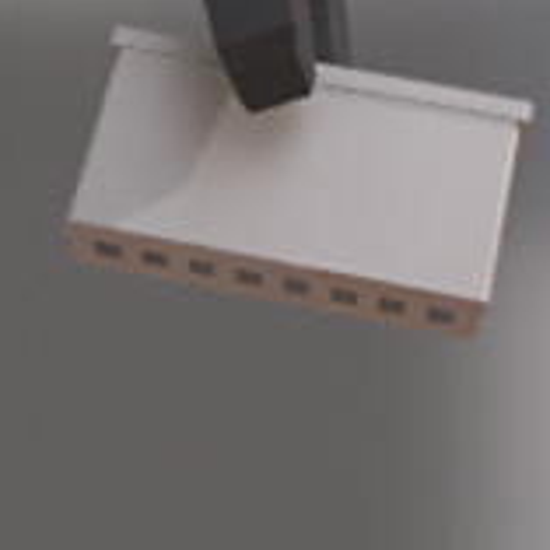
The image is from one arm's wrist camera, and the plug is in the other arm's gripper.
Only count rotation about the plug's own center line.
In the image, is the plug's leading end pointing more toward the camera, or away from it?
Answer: Toward

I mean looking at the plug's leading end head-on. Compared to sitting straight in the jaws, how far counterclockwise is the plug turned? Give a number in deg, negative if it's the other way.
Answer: -19.9

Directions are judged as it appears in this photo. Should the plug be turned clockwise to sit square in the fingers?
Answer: No
